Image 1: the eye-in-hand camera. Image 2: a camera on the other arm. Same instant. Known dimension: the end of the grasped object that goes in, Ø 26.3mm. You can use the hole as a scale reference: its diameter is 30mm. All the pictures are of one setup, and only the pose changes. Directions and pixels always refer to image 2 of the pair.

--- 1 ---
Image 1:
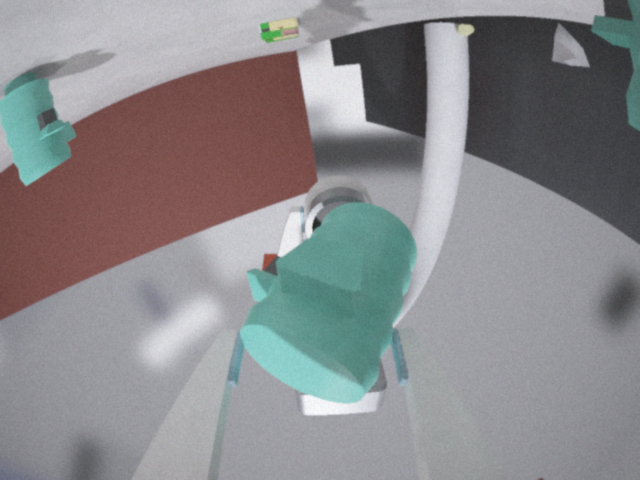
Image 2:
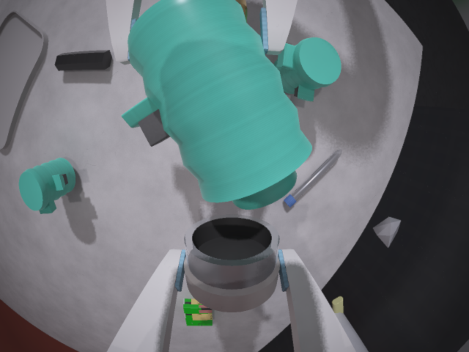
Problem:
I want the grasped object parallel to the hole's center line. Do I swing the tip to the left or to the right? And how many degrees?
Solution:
26° left
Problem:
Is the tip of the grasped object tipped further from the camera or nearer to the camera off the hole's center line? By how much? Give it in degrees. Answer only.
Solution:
6° further
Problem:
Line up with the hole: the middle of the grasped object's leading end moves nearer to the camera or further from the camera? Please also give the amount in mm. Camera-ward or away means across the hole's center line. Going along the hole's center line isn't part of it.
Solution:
7 mm nearer
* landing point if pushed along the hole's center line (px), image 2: (263, 226)

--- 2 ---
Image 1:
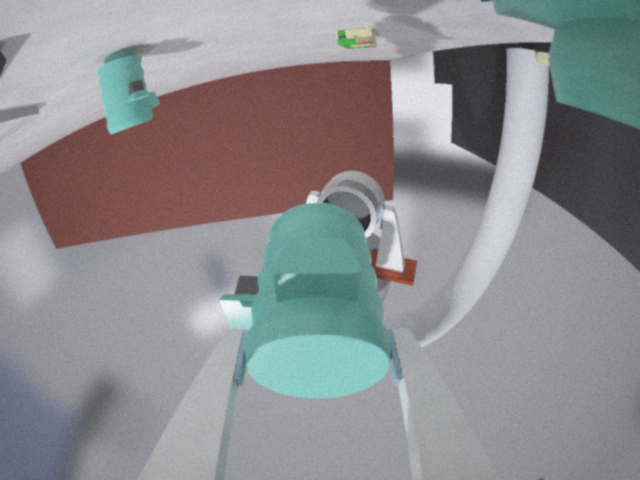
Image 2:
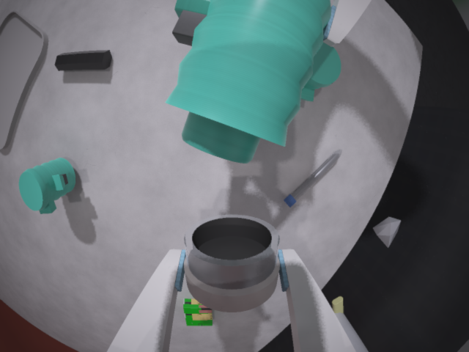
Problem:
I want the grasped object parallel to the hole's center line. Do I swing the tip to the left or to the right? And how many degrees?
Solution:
21° right
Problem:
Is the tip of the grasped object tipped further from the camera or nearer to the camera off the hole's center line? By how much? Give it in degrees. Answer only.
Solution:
2° further
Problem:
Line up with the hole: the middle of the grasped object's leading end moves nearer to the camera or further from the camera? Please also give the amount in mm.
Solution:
5 mm nearer
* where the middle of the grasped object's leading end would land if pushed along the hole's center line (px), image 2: (217, 228)

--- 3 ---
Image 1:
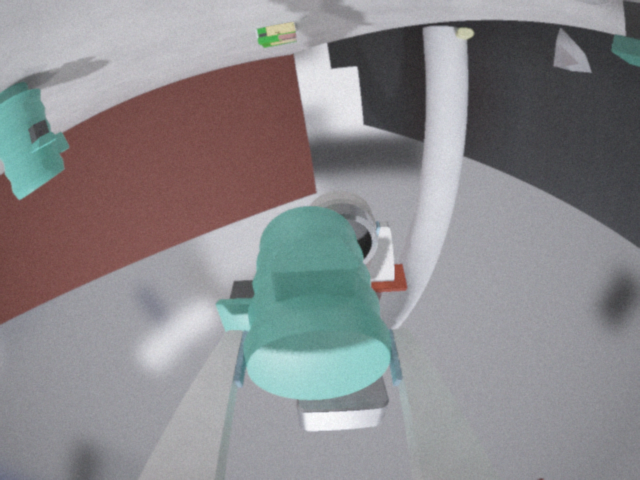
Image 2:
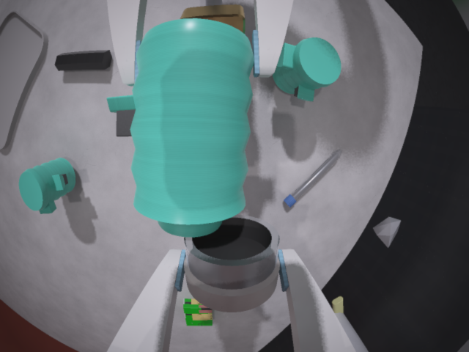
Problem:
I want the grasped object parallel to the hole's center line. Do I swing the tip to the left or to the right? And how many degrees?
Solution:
3° right
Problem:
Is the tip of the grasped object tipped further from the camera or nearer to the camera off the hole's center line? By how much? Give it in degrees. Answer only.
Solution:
1° nearer
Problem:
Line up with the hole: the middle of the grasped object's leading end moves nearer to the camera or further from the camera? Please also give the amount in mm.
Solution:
8 mm nearer
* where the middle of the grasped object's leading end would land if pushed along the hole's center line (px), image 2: (190, 226)

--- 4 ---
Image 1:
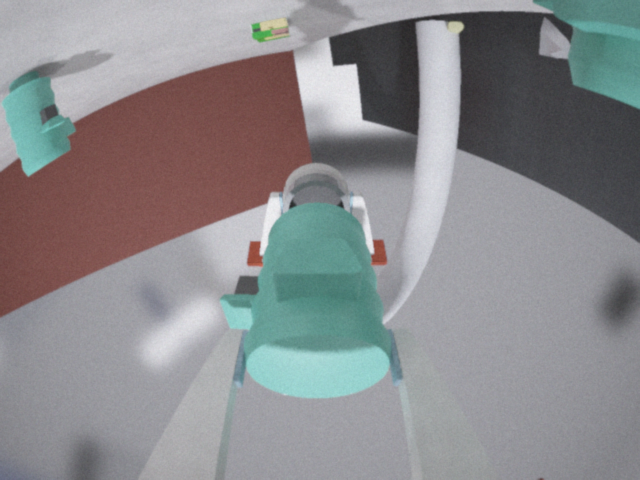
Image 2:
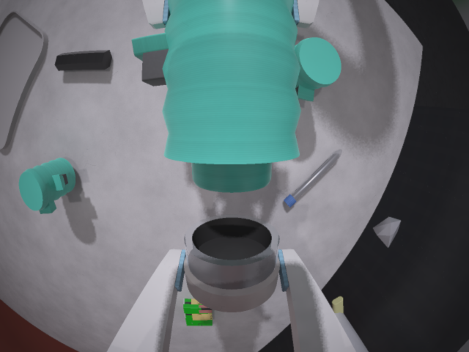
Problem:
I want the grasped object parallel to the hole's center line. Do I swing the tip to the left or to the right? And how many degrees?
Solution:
0°
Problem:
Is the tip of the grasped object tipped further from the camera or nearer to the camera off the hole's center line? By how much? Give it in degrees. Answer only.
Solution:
0°
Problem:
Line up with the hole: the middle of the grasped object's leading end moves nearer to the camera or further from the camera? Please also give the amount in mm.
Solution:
0 mm
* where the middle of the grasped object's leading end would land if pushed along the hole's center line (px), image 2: (231, 235)

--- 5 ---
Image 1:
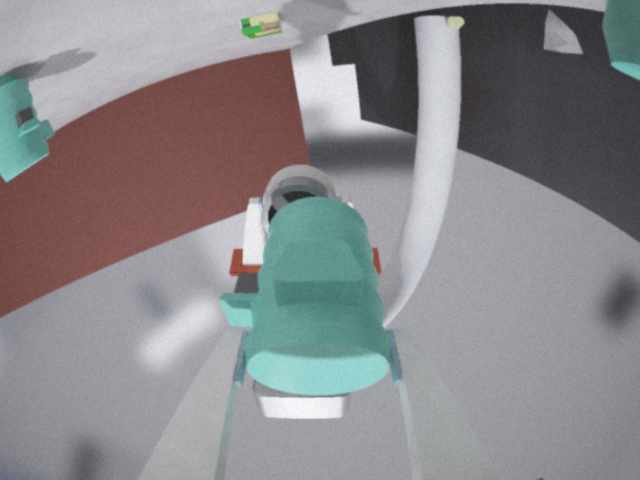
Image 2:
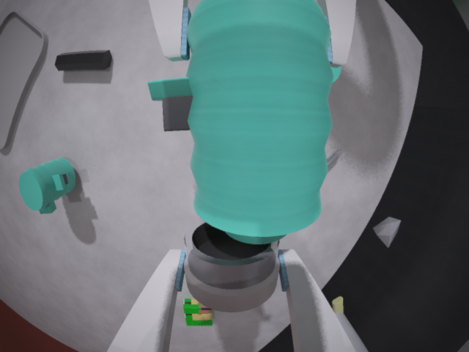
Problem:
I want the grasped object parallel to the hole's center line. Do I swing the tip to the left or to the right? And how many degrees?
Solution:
0°
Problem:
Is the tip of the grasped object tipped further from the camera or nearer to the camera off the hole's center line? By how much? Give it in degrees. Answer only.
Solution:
5° further
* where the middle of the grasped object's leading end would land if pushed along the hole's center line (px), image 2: (255, 235)

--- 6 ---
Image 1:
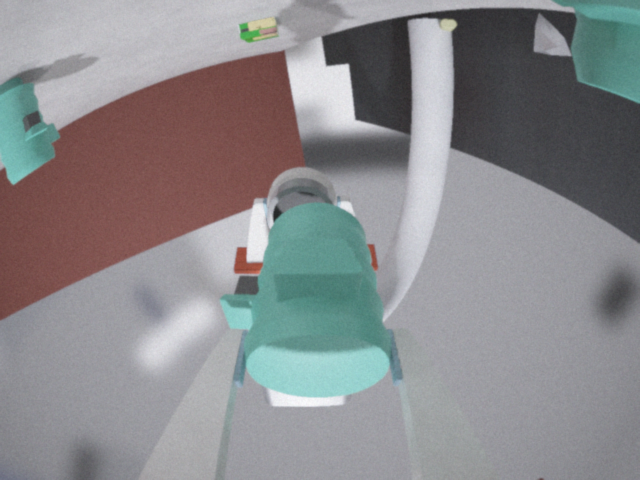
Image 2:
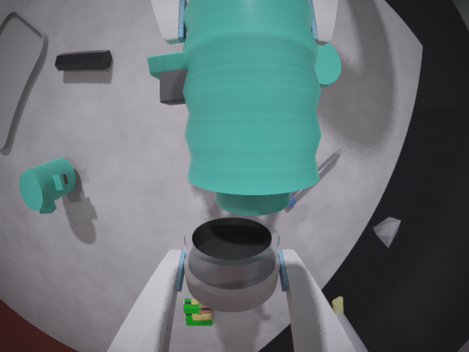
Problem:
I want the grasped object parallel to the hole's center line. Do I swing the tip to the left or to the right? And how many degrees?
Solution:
1° left
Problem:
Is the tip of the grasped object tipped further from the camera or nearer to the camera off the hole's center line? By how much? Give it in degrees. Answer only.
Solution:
0°
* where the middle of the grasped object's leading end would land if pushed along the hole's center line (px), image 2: (251, 235)
